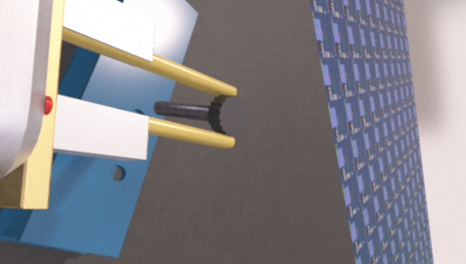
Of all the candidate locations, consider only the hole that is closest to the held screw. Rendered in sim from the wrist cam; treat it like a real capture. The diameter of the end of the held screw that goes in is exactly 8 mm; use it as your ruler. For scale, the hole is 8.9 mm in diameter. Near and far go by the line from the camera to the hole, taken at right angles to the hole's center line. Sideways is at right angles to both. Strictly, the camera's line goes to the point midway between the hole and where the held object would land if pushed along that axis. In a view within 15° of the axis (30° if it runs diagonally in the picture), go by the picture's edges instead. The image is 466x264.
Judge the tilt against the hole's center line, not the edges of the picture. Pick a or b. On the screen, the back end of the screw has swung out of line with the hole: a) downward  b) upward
a

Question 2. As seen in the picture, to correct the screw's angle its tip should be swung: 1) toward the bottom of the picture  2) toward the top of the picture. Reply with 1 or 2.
1

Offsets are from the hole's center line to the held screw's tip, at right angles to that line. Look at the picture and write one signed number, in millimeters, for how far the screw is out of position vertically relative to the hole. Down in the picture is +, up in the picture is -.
-2.1 mm

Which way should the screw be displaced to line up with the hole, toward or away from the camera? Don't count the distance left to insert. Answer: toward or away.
away
